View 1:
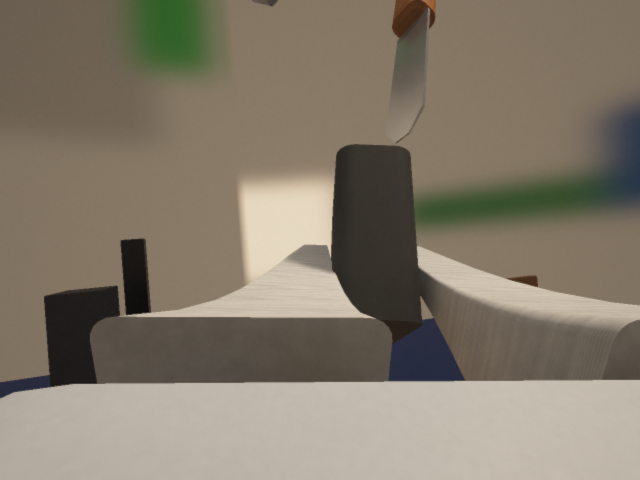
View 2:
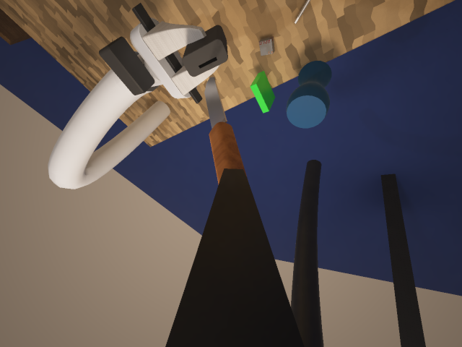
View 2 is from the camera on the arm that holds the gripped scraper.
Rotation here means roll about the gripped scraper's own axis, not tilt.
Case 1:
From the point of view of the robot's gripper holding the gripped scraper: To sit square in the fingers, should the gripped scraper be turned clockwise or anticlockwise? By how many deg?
31° anticlockwise
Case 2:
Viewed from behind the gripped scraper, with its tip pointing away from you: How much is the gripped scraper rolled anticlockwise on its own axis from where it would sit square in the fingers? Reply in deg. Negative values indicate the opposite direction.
-31
